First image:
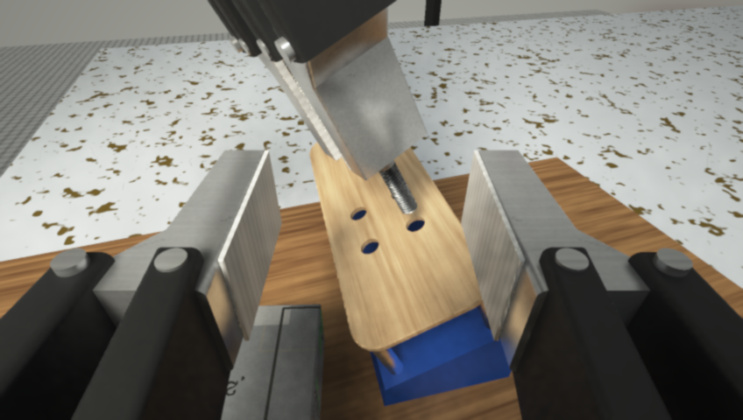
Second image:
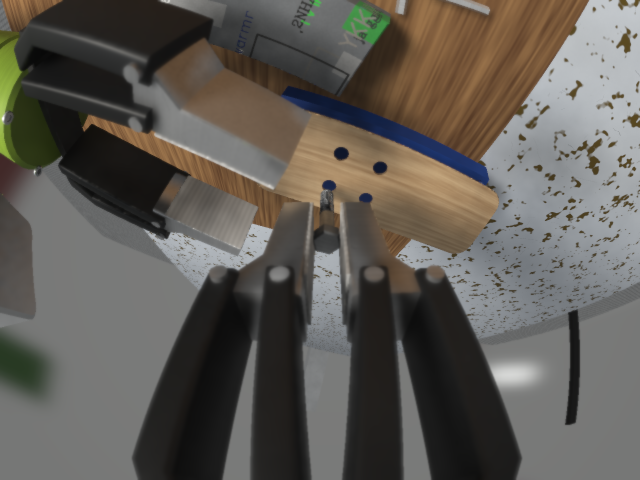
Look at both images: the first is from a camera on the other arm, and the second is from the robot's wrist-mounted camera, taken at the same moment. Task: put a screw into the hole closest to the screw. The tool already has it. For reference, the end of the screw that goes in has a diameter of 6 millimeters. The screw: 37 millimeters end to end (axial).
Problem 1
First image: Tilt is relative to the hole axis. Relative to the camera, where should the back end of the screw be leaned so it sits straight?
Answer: Toward the camera
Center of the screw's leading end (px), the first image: (409, 208)
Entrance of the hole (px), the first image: (415, 224)
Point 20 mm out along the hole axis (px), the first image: (395, 183)
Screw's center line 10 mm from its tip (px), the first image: (397, 186)
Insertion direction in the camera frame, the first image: [0.39, 0.67, 0.63]
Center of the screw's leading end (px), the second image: (326, 194)
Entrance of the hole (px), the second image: (329, 186)
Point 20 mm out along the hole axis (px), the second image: (324, 207)
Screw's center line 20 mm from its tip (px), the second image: (326, 217)
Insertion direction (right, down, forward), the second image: [0.10, -0.61, 0.78]
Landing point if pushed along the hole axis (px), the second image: (328, 187)
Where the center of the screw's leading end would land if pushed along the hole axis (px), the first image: (416, 223)
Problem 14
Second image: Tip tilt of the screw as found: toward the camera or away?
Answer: As found, the tip is tilted 2° away from the camera.
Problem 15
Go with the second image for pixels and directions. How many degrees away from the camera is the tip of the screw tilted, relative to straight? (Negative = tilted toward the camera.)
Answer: 2°
